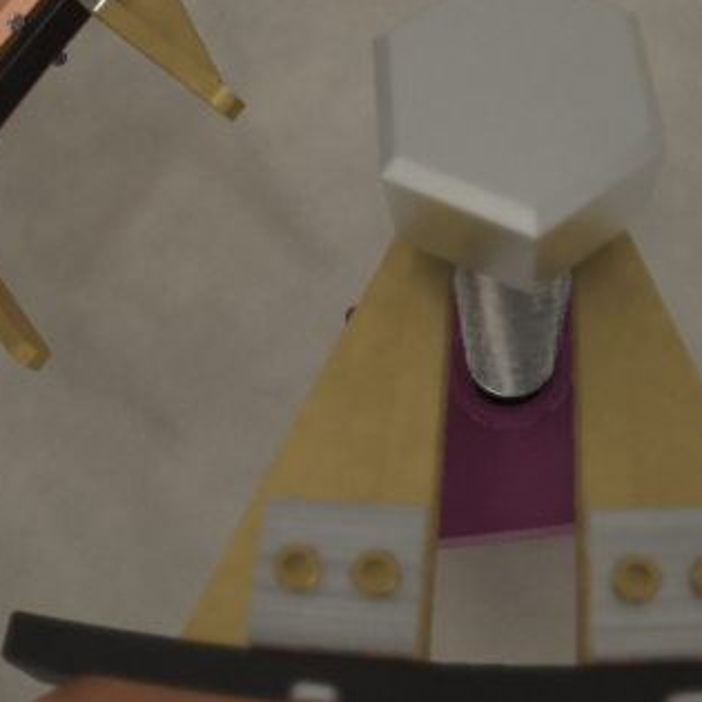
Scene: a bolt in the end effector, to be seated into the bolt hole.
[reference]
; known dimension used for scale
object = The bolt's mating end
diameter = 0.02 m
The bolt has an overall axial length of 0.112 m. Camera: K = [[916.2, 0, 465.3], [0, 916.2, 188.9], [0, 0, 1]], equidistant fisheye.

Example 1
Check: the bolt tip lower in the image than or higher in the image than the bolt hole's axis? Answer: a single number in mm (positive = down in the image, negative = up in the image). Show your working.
Lower end at [511, 355], bolt hole at [507, 360]
Gap along the axis ≈ 11.5 mm
Pushed straight in, it lands at [518, 365]
Its miss has a component of 5.2 px down in the image
Scale that way ≈ 4.16 px/mm
Offset = 5.2 / 4.16 = 1.2 mm
Answer: 1.2
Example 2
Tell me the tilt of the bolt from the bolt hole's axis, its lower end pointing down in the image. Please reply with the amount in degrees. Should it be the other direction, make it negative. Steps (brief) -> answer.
Lower end at [511, 355]
50 mm back along its center line: [512, 277]
If it were straight, that would be at [470, 291]
The difference has a component of 12.7 px up in the image
At about 5.61 px/mm, that's 12.7 / 5.61 = 2.3 mm
Its upper end leans asin(2.3 / 50) = 3° that way, so its lower end points down in the image
Answer: 3
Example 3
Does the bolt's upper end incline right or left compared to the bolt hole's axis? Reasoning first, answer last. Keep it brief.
Lower end at [511, 355]
50 mm back along its center line: [512, 277]
If it were straight, that would be at [470, 291]
The difference has a component of 41.6 px right
At about 5.82 px/mm, that's 41.6 / 5.82 = 7.1 mm
Its upper end leans asin(7.1 / 50) = 8° that way, so its lower end points left
Answer: right
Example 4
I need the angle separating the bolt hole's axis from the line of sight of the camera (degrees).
15°
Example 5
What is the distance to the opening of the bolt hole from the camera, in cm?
21.6 cm
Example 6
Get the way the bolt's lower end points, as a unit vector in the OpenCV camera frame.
[0.04, 0.43, 0.90]
